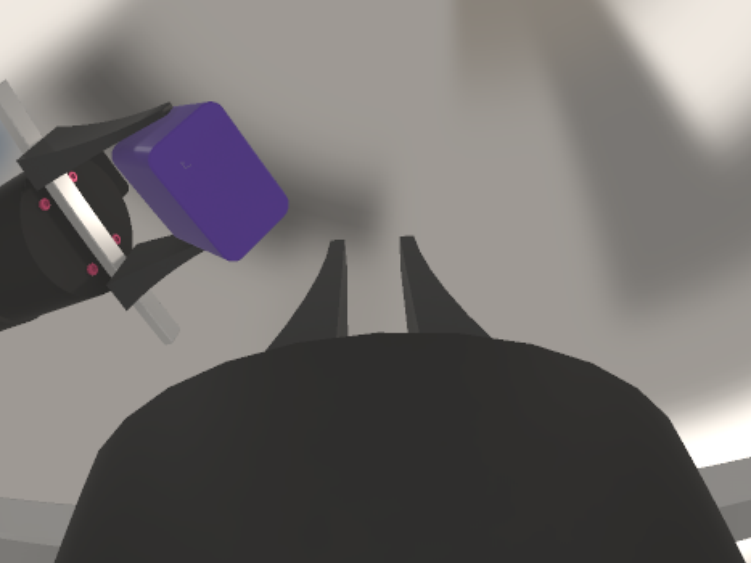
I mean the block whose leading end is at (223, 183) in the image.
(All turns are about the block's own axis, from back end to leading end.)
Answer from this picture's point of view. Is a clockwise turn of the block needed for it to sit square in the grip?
Yes
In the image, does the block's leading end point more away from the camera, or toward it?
Toward
